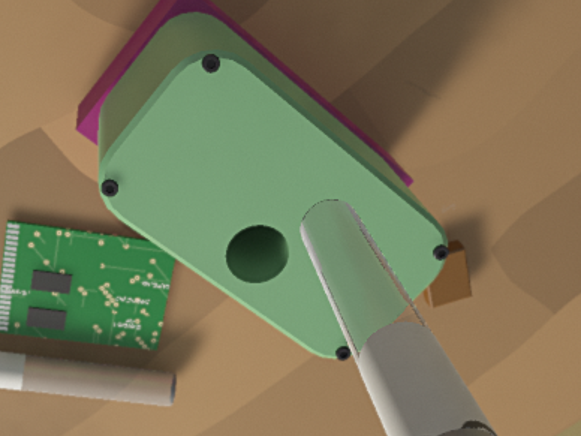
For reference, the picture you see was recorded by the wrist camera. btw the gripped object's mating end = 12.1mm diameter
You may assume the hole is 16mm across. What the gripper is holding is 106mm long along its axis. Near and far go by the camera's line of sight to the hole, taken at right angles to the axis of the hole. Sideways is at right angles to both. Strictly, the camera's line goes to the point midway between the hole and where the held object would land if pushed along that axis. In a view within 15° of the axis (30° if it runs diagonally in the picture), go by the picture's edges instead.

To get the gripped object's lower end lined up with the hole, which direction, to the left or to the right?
Left
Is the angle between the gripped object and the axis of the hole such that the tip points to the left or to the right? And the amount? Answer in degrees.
1° right
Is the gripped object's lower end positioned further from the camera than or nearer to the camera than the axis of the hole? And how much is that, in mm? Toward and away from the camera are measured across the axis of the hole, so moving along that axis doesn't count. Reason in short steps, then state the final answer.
Tip at (329, 225), hole at (257, 254)
Gap along the axis ≈ 36.5 mm
Pushed straight in, it lands at (293, 165)
Its miss has a component of 65.2 px nearer to the camera
Scale that way ≈ 3.75 px/mm
Offset = 65.2 / 3.75 = 17.4 mm
Final answer: 17.4 mm nearer
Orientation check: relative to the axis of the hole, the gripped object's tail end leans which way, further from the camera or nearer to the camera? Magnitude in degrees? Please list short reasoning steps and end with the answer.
Tip at (329, 225)
50 mm back along its center line: (394, 349)
If it were straight, that would be at (406, 356)
The difference has a component of 11.0 px nearer to the camera
At about 5.47 px/mm, that's 11.0 / 5.47 = 2.0 mm
Its tail end leans asin(2.0 / 50) = 2° that way, so its tip points further from the camera
Final answer: 2° nearer
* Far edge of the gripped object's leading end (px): (338, 247)
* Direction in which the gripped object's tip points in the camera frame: [-0.10, -0.42, 0.90]
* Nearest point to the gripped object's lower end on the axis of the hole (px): (284, 327)
